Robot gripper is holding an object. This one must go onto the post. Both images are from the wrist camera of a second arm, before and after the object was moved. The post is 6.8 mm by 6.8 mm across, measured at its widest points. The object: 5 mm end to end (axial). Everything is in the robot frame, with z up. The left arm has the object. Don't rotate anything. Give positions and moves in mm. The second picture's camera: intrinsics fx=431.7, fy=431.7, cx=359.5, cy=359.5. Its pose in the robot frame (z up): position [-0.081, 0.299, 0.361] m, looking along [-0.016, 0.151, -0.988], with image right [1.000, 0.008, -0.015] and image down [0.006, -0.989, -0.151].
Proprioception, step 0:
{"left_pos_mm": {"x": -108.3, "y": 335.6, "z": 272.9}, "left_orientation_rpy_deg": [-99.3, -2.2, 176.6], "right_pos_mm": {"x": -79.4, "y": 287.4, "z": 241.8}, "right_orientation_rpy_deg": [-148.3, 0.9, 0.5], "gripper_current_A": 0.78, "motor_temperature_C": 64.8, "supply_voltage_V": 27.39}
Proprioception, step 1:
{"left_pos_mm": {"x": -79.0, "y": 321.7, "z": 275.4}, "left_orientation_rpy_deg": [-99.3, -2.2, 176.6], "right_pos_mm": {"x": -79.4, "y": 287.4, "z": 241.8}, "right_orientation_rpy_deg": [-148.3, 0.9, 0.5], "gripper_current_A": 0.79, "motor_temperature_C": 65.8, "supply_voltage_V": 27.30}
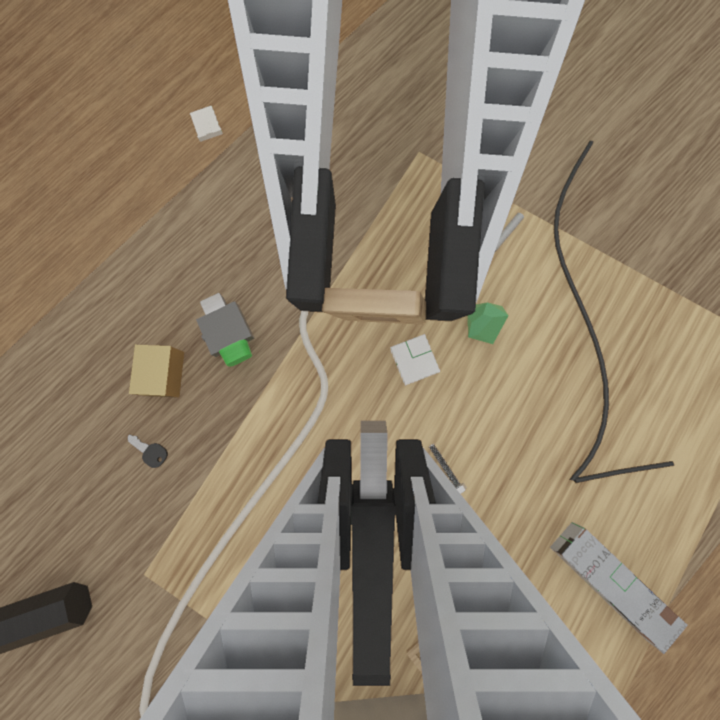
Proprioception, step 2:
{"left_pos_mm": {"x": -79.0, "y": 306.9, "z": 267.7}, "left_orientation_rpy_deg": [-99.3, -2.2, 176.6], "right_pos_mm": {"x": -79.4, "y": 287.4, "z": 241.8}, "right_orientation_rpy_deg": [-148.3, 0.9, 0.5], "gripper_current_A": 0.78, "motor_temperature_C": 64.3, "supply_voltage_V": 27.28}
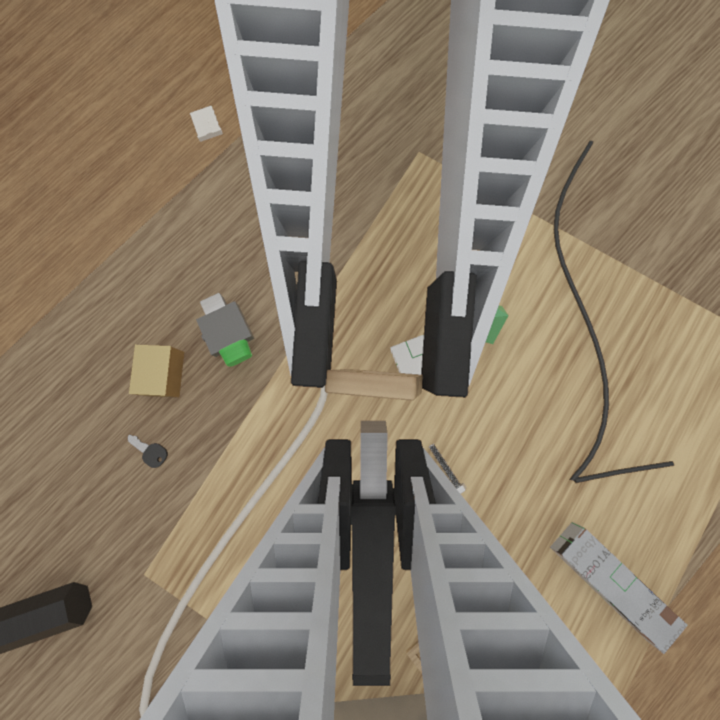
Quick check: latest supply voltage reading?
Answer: 27.28 V
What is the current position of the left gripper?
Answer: {"x": -79.0, "y": 306.9, "z": 267.7}
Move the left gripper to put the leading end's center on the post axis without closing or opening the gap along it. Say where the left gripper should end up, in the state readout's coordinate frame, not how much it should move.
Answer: {"x": -79.2, "y": 312.6, "z": 256.7}
